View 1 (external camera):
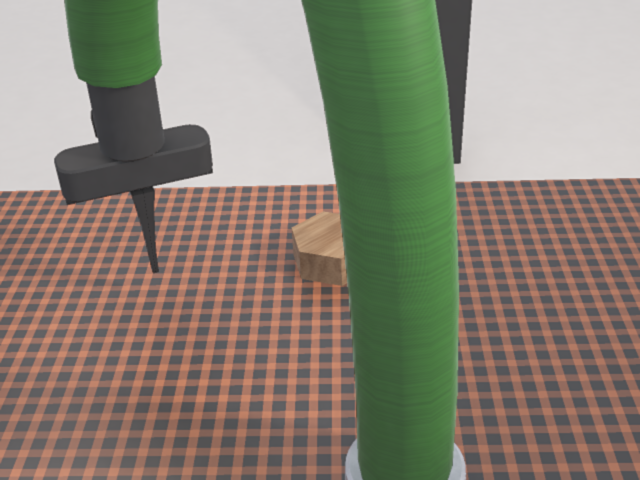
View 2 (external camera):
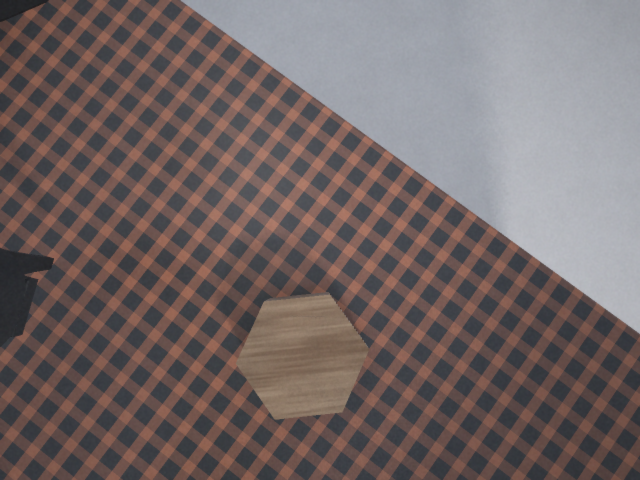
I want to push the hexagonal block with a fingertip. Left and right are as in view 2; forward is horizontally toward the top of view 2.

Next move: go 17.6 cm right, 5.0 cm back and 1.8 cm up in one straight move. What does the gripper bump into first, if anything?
Nothing
